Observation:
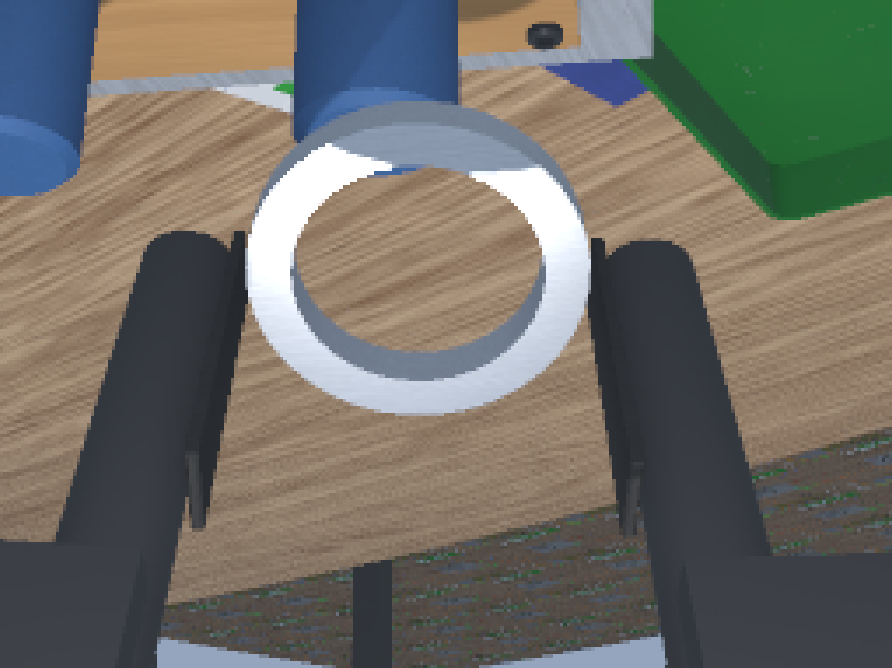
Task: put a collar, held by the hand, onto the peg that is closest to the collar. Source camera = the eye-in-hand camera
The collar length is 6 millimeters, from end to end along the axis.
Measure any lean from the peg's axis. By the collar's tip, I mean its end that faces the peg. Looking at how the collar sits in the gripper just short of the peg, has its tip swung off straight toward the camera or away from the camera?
Its tip has swung 34.0° away from the camera.
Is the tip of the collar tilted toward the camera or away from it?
away
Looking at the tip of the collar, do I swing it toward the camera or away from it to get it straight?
Toward
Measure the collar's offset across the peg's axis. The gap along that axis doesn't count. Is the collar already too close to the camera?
Yes
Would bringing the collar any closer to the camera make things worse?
Yes
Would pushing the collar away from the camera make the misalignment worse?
No
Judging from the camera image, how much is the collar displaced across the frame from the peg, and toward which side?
5 mm toward the right
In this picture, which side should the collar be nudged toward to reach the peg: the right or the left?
It should be nudged toward the left.
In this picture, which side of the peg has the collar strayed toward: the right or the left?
It has strayed toward the right.
